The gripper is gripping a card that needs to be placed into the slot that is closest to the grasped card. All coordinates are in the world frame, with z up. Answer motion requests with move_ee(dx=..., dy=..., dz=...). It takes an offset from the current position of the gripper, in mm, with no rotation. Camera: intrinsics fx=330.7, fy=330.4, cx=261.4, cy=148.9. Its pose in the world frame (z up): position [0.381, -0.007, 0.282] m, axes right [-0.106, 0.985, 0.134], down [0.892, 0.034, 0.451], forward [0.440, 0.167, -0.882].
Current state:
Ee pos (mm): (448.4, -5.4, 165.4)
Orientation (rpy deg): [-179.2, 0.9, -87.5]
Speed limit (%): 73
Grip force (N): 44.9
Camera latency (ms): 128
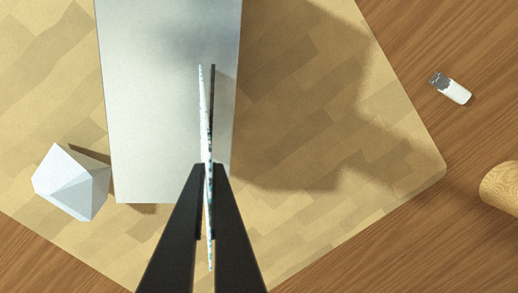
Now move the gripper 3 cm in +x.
move_ee(dx=30.0, dy=0.0, dz=0.0)
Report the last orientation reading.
[-179.2, 0.9, -87.5]
